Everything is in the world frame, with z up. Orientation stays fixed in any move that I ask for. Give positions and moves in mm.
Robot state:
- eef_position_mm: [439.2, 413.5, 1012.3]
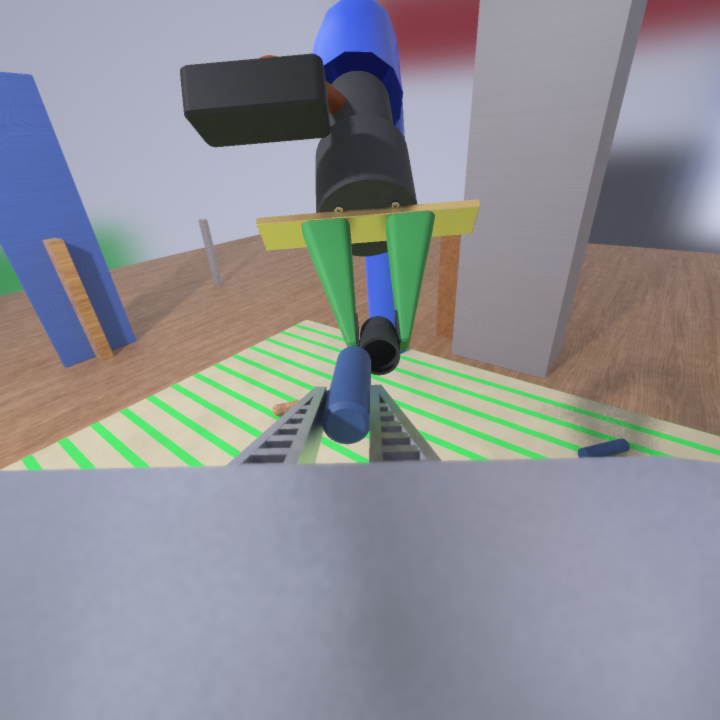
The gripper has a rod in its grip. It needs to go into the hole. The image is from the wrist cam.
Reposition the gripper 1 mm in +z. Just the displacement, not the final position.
[0.0, 0.0, 1.0]
